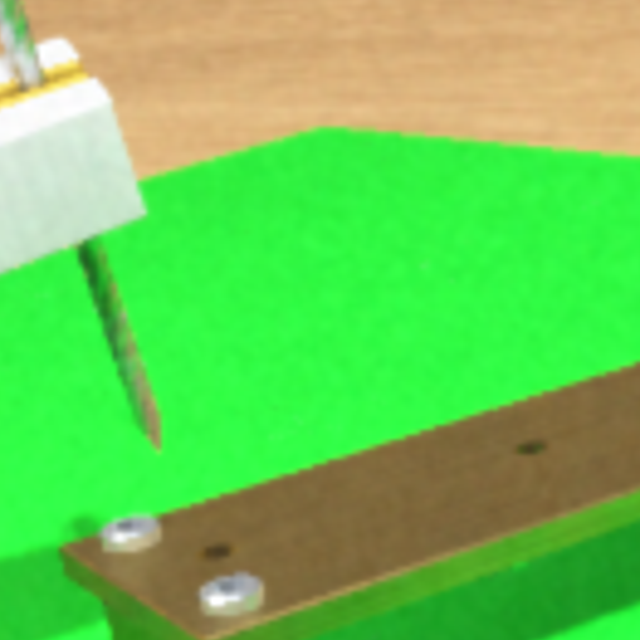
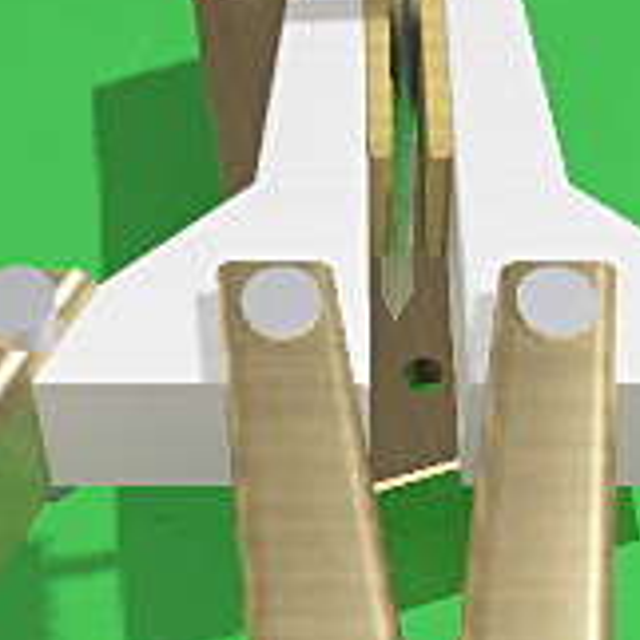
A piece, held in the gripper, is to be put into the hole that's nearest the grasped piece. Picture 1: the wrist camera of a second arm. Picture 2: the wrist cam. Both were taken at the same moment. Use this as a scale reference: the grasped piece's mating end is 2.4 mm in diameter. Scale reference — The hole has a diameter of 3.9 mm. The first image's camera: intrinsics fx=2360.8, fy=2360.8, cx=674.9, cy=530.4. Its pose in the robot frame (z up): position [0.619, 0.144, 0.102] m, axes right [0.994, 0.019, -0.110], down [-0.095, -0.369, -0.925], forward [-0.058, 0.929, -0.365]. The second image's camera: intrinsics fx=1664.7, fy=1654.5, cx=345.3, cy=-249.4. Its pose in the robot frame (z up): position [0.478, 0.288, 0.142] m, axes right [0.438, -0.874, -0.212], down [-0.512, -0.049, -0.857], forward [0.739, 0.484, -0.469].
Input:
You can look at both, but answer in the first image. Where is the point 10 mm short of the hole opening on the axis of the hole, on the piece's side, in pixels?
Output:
(197, 454)

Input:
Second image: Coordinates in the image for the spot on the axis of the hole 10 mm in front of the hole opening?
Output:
(399, 296)

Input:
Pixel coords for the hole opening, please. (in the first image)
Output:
(216, 552)

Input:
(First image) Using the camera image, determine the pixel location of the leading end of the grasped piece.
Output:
(158, 451)

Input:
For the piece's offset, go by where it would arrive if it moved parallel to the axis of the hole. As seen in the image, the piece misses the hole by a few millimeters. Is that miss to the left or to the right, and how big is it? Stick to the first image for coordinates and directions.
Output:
To the left, 3.4 mm

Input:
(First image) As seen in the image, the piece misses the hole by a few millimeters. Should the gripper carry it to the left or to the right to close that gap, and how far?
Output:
To the right, 3.4 mm

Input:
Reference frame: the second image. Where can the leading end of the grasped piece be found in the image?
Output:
(394, 319)

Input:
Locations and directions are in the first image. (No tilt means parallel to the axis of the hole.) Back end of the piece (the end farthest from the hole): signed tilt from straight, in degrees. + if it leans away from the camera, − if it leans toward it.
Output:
-14°

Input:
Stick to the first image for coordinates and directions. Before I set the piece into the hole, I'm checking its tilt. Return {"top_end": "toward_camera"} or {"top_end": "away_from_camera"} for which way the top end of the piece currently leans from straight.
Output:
{"top_end": "toward_camera"}

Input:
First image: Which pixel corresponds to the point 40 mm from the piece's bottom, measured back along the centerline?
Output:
(24, 58)

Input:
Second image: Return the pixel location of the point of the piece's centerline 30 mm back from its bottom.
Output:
(402, 78)

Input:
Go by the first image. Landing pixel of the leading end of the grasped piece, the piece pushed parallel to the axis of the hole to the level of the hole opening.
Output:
(180, 560)

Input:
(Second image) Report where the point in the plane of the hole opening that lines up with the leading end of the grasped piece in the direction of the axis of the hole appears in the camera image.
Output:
(420, 407)

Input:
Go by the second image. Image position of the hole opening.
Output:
(421, 375)

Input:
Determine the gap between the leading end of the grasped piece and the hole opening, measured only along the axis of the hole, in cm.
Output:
1.11 cm

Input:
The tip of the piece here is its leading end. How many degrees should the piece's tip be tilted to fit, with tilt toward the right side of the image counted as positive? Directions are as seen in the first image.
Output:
-6°

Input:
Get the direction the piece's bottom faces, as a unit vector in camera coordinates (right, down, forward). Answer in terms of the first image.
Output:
[0.15, 0.80, 0.59]

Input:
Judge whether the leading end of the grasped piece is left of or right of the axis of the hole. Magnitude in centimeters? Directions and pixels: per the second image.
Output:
left, 0.09 cm

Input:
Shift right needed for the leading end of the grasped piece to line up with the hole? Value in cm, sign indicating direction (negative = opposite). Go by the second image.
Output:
0.09
